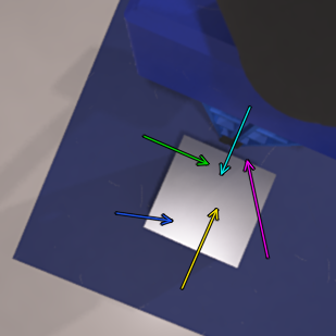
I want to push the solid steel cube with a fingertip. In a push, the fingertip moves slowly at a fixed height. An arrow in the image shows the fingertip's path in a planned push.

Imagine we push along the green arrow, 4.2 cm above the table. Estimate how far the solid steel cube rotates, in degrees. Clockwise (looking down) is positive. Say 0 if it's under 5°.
27
